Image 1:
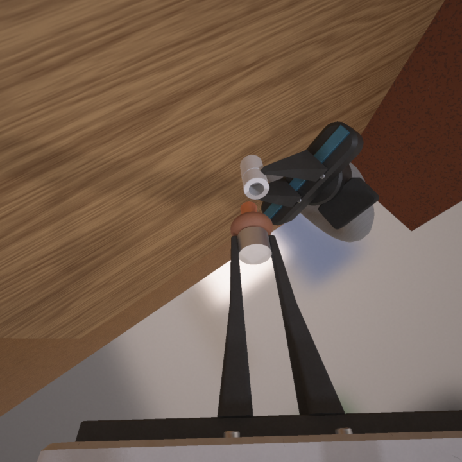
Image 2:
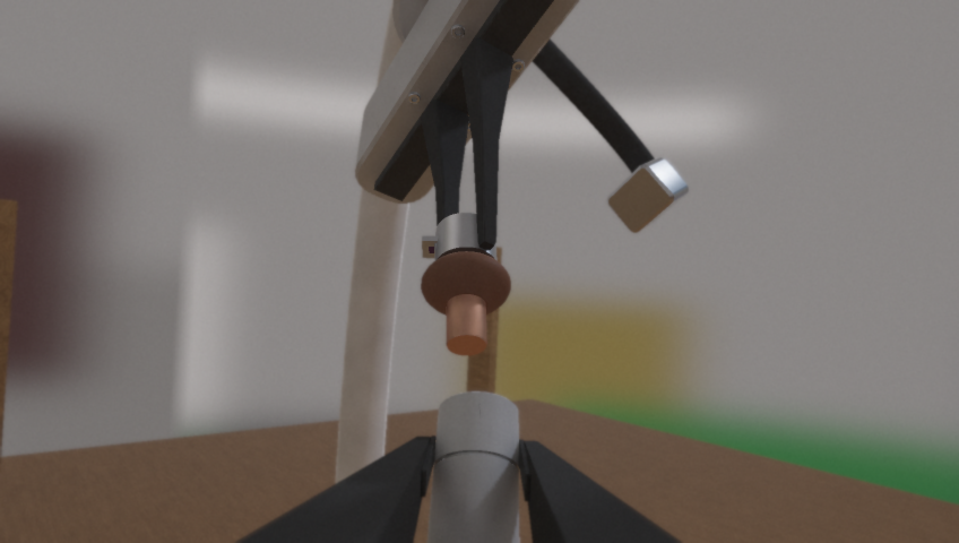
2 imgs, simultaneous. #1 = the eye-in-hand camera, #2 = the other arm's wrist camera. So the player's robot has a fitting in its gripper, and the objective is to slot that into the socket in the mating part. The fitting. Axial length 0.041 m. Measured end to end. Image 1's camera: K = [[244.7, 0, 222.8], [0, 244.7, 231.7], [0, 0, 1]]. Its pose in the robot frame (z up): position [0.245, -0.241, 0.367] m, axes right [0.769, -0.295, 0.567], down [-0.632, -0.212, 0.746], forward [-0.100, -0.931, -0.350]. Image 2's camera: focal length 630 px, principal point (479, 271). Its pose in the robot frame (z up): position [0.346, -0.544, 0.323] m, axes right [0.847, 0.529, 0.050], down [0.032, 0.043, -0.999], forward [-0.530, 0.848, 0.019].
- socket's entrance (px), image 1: (256, 189)
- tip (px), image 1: (248, 207)
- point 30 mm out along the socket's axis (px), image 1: (261, 213)
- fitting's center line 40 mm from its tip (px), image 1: (254, 253)
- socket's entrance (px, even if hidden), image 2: (478, 410)
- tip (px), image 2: (466, 345)
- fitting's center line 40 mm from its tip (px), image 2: (465, 236)
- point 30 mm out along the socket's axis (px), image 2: (482, 310)
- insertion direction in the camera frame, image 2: [-0.04, 0.76, -0.65]
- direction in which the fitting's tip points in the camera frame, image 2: [0.02, 0.78, -0.62]
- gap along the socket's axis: 23.3 mm
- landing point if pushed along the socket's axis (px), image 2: (462, 424)
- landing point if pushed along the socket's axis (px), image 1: (245, 189)
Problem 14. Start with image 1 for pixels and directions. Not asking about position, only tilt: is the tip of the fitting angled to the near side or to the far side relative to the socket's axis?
near side
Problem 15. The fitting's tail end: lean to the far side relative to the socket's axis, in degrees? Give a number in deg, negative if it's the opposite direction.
3.6
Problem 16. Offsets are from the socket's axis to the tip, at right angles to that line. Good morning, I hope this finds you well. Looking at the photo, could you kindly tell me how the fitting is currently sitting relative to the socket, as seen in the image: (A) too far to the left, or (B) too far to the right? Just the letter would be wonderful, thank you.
A
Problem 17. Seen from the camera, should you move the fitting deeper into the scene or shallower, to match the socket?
Deeper
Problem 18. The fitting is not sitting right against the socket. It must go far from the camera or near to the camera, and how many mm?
Far from the camera, by 2.2 mm.
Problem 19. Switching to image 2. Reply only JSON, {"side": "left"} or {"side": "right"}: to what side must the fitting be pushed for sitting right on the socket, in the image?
{"side": "right"}
